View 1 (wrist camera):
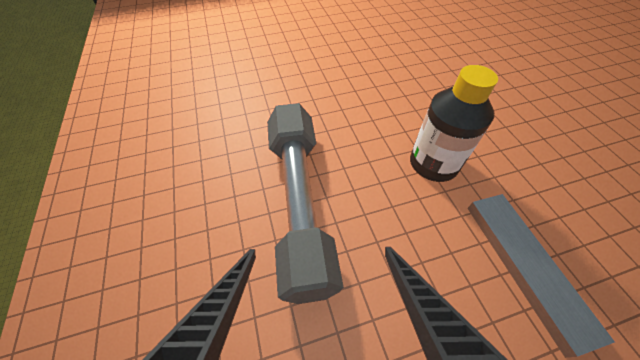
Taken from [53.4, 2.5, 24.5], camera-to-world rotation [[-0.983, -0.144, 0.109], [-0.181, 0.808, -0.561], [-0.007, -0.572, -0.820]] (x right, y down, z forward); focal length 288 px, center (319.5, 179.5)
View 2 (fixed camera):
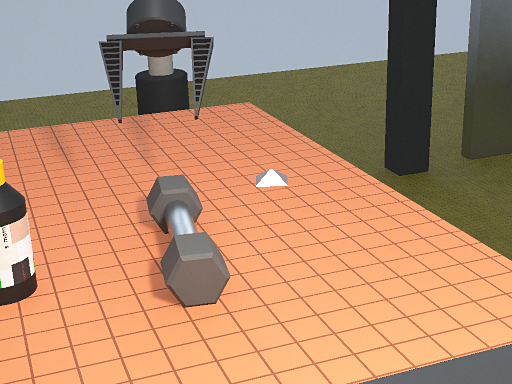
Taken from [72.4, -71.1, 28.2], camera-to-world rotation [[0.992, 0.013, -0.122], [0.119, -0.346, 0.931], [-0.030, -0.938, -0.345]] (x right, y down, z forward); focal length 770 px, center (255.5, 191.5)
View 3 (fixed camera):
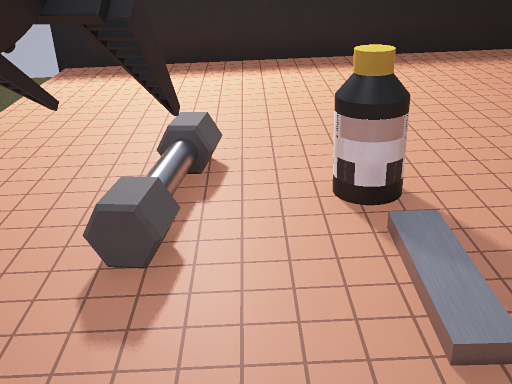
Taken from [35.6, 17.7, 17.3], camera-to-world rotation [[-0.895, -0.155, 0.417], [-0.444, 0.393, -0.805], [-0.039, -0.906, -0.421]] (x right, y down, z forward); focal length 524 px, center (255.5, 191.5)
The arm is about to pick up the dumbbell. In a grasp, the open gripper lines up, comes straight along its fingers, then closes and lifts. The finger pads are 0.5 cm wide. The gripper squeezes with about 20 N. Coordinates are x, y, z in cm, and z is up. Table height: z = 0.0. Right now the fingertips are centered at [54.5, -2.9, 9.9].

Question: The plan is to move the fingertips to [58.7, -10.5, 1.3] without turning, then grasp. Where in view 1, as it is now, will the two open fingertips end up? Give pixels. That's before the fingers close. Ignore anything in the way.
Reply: [254, 201] and [327, 200]

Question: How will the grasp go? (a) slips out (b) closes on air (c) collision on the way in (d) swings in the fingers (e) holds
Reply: e
